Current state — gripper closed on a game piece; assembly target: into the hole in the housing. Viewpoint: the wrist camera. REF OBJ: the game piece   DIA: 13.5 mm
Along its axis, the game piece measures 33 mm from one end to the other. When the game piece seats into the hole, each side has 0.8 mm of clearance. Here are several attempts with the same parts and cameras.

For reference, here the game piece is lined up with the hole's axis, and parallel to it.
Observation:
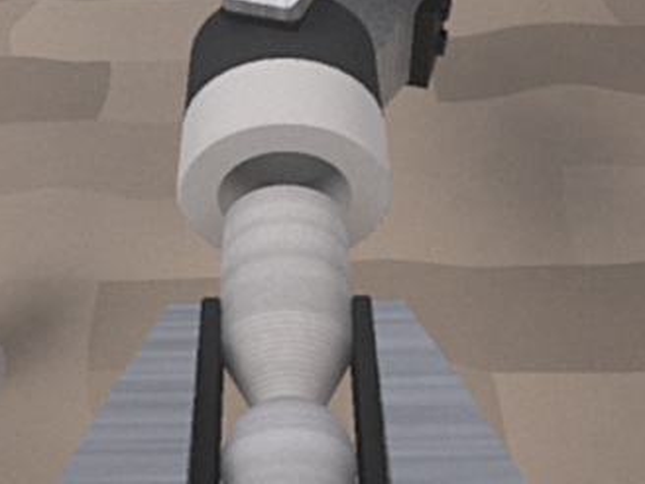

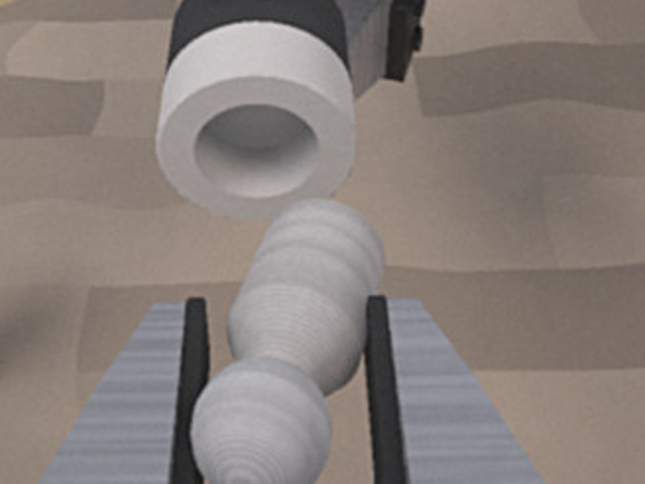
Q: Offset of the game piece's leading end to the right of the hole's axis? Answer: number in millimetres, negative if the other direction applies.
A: 7.6

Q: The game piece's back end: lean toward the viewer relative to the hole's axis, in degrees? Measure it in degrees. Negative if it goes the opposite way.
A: 14

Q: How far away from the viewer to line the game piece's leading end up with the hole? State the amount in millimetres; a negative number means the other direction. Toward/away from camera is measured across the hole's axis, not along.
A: -2.8
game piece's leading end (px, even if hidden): (325, 249)

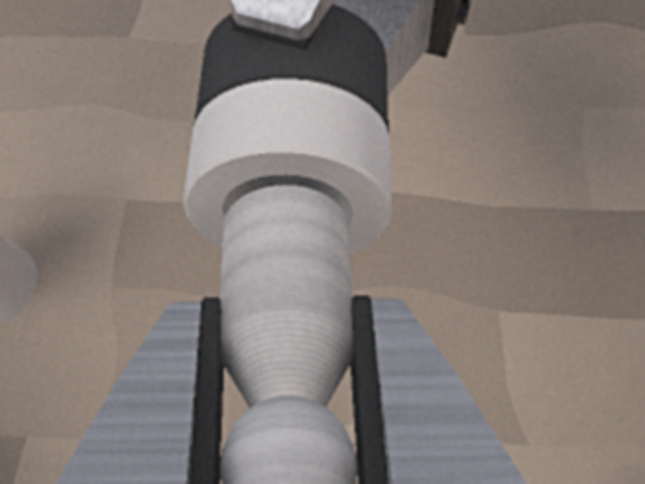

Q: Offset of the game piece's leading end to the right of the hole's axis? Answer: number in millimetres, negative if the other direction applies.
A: -0.2

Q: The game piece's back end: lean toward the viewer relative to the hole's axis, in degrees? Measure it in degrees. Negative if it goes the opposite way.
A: 8

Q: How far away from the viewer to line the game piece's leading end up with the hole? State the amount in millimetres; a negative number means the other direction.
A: 4.9
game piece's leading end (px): (285, 224)

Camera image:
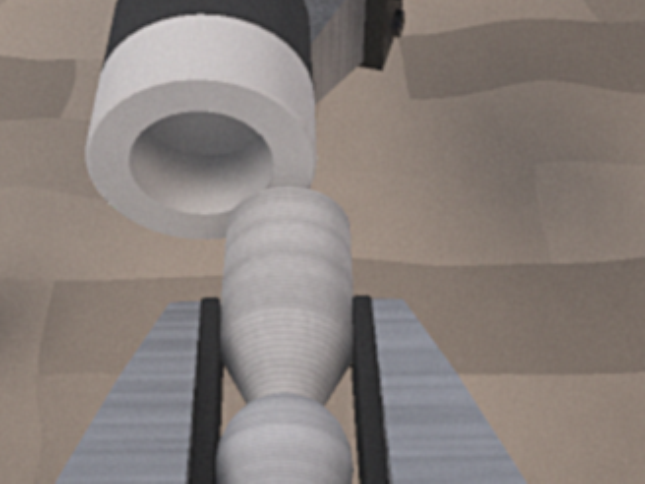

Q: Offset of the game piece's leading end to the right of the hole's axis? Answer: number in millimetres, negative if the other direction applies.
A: 9.5

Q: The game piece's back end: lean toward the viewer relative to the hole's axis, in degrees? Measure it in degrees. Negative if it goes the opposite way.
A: 0

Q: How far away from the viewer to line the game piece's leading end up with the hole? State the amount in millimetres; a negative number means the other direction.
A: -8.8
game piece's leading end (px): (288, 226)

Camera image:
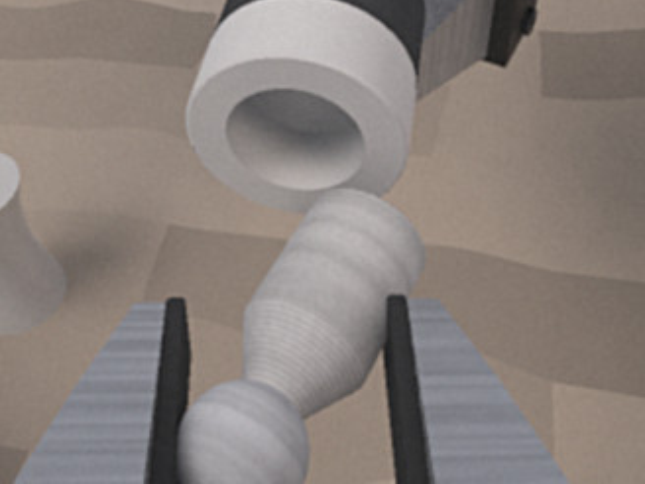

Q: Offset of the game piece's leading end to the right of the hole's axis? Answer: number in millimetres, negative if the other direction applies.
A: 9.8

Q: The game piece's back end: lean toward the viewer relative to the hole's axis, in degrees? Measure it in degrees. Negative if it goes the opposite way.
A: -3

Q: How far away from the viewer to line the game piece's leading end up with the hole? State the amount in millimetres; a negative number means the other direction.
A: -7.8
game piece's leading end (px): (369, 232)

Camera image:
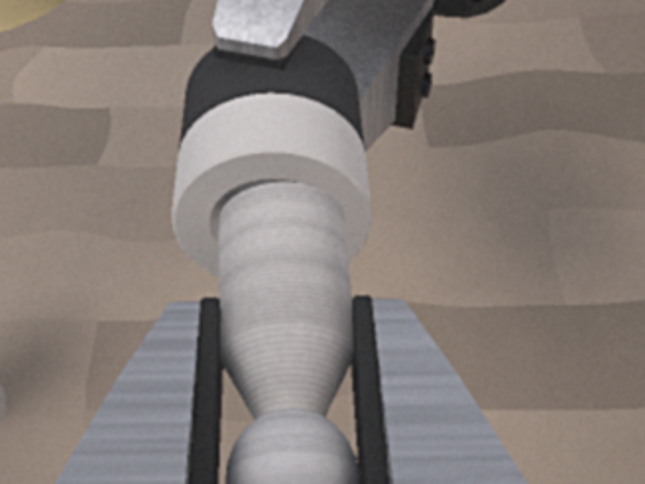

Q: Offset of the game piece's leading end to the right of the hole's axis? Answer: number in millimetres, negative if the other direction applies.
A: 1.1

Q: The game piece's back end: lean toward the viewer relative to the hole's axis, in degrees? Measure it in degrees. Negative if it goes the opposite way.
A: -12

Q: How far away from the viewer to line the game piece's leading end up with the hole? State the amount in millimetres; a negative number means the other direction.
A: 10.2
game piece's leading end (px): (281, 214)

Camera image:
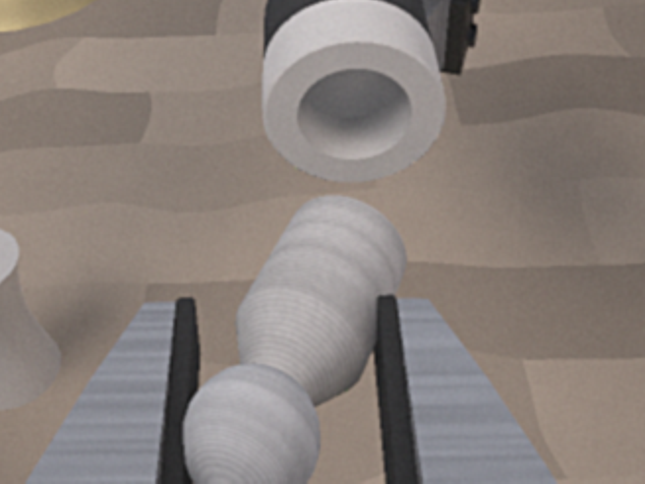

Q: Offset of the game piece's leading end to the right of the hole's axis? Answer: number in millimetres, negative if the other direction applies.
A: -2.2

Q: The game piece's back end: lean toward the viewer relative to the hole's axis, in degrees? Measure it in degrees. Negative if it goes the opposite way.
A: 8

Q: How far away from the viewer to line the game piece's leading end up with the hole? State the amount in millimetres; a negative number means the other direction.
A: 1.9
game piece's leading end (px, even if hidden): (348, 244)

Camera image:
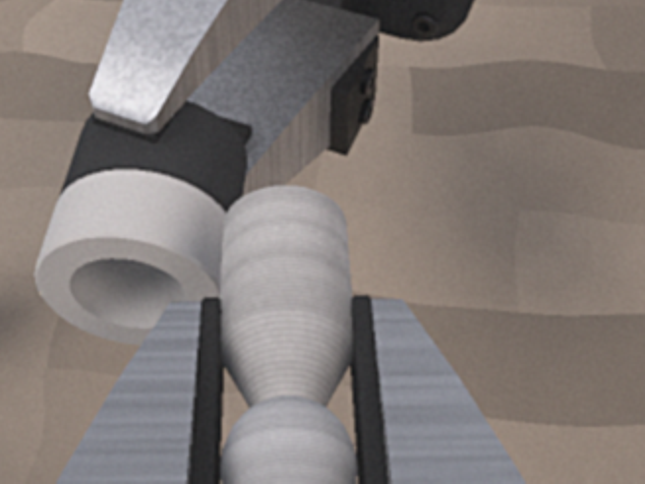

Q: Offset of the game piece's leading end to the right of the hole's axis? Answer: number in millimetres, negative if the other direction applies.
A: 16.4

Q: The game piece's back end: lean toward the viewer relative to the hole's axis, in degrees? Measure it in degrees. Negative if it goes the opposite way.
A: 4

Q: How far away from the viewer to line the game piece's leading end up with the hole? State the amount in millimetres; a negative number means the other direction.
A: 22.7
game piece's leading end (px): (285, 224)
